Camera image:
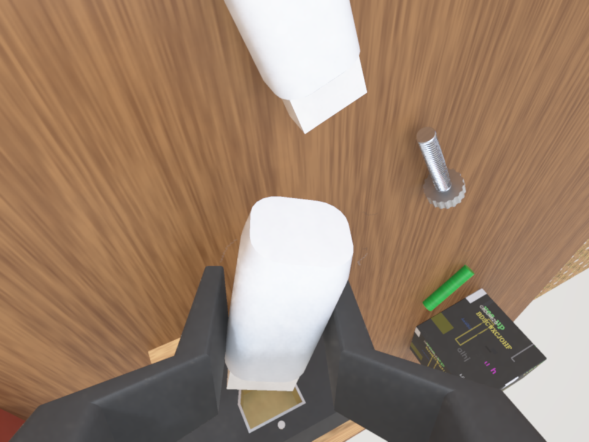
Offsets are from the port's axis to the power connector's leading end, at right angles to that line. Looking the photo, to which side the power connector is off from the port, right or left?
Left
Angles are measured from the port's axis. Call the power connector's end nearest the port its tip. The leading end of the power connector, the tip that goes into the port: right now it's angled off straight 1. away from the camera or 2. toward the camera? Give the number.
2
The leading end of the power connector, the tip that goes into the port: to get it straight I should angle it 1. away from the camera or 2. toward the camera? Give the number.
1
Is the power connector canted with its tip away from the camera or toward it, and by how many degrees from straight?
Tip toward the camera, 4°
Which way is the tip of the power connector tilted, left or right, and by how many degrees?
Left, 10 degrees
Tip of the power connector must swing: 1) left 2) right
2
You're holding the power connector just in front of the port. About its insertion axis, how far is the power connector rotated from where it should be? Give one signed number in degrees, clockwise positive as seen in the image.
+25°
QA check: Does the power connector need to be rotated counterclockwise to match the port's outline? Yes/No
Yes
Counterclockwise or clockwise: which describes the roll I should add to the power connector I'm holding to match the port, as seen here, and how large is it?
Counterclockwise, 25°.
